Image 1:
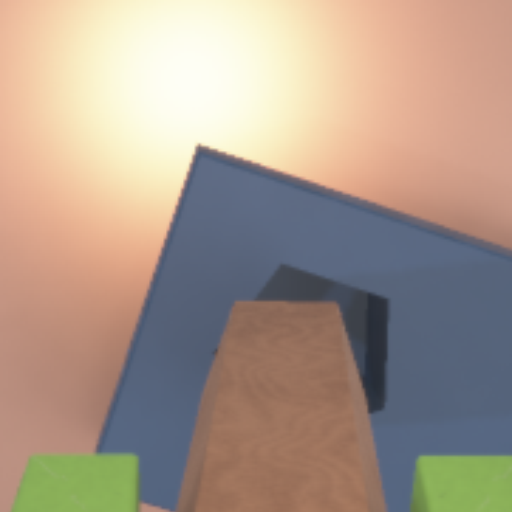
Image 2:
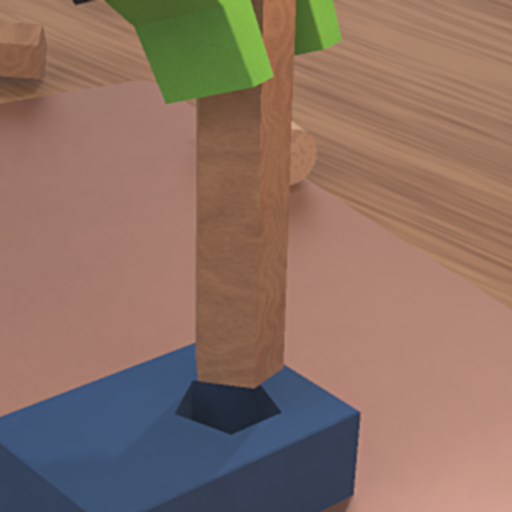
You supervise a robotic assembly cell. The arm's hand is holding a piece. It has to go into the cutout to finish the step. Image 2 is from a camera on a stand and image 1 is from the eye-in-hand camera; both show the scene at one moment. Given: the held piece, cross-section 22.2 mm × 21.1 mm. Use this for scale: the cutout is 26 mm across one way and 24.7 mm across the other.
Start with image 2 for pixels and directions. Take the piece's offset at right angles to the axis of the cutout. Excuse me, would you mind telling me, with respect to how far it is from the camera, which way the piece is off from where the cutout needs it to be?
Too far from the camera
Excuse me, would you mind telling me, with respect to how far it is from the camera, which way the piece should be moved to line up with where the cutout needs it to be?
Nearer the camera
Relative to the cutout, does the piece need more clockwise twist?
Yes.
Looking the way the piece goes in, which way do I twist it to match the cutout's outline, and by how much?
Clockwise, 18°
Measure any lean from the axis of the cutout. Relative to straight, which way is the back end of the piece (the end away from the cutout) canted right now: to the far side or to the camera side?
Far side
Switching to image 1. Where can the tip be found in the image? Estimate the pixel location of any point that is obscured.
(284, 368)
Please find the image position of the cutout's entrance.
(309, 354)
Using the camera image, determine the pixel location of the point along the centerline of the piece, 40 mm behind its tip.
(282, 469)
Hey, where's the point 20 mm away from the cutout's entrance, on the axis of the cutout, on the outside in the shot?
(323, 385)
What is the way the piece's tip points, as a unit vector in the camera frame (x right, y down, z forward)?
[0.04, -0.24, 0.97]
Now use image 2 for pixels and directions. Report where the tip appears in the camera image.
(235, 368)
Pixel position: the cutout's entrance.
(227, 403)
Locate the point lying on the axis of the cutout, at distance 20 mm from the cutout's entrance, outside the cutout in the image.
(229, 332)
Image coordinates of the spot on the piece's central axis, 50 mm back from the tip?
(239, 170)
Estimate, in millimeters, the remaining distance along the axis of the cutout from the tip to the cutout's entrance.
8.0 mm
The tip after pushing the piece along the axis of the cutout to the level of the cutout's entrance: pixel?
(235, 396)
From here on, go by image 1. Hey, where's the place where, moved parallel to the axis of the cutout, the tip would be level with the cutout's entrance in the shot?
(280, 356)
